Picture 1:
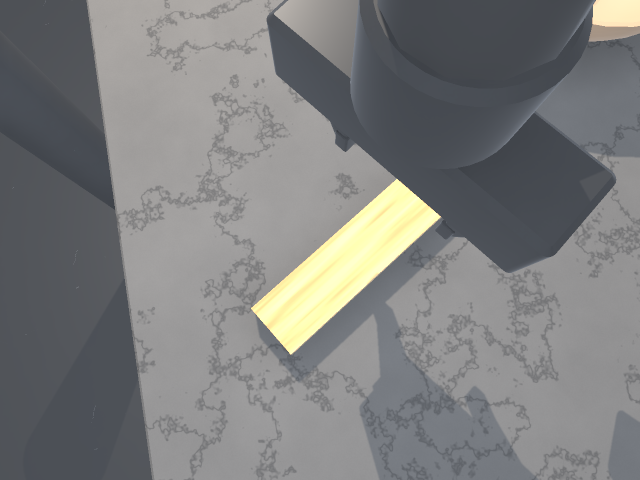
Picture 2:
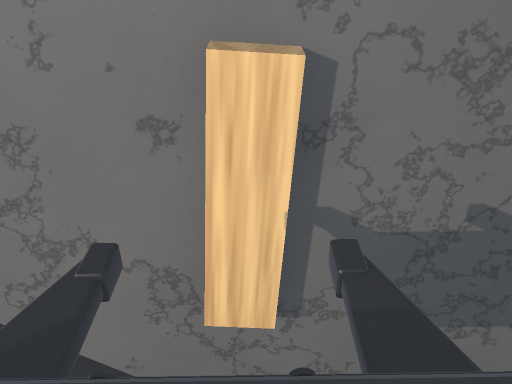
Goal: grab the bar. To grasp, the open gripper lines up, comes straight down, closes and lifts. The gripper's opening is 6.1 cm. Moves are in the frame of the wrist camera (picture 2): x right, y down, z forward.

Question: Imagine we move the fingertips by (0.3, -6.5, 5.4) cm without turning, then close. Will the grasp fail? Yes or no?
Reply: No

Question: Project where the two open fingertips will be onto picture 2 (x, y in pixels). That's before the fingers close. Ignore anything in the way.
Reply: (167, 80) and (313, 78)

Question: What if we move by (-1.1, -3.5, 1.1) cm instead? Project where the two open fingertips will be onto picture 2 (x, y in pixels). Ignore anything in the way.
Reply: (98, 141) and (289, 138)

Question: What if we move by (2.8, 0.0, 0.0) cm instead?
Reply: (216, 255) and (423, 252)

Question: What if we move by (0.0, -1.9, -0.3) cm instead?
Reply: (118, 192) and (330, 188)
